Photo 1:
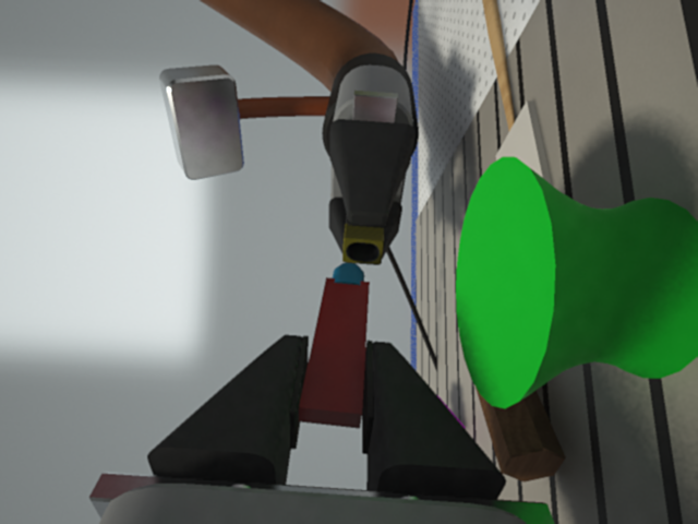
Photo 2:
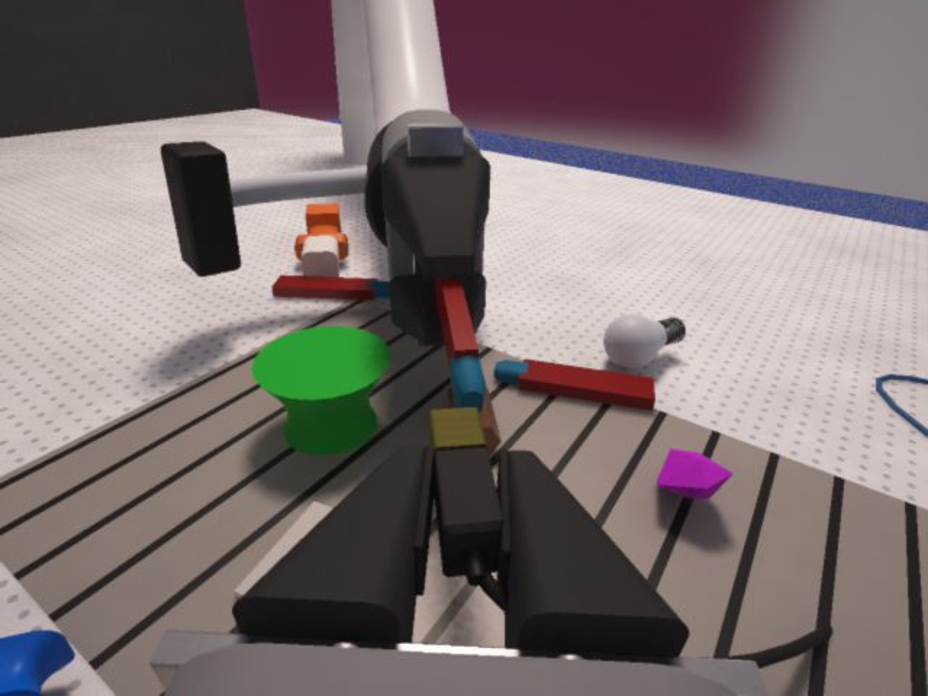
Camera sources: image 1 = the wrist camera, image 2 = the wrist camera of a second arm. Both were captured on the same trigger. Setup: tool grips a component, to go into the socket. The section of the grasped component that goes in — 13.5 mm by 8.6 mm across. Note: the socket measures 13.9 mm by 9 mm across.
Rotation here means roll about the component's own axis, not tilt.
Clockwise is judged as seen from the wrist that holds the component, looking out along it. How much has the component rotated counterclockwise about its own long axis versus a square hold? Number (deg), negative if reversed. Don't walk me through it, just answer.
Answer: 0
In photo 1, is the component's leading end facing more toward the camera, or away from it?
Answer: away
